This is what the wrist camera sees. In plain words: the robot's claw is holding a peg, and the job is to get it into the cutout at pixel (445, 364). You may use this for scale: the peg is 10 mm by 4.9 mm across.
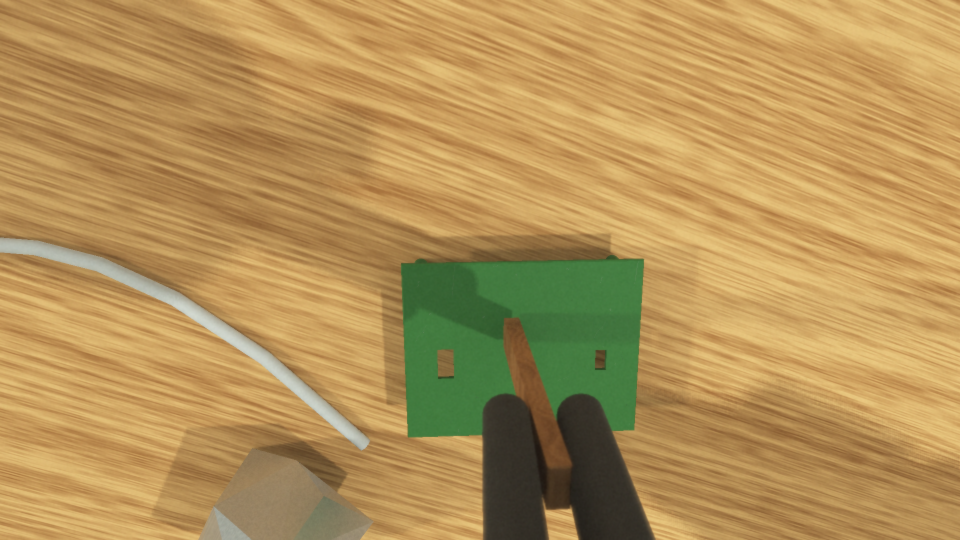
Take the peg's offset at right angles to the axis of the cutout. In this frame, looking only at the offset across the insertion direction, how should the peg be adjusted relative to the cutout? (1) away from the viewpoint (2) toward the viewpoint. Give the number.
1
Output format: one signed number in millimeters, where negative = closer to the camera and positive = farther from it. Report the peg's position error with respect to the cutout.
-10.0
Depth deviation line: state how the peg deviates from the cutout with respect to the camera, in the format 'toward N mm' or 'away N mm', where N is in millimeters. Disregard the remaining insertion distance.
toward 10.0 mm
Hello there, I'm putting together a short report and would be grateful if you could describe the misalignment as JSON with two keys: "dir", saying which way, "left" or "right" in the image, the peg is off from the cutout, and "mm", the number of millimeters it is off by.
{"dir": "right", "mm": 22.9}
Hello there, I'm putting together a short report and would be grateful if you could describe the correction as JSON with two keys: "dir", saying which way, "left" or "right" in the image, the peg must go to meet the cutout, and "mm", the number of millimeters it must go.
{"dir": "left", "mm": 22.9}
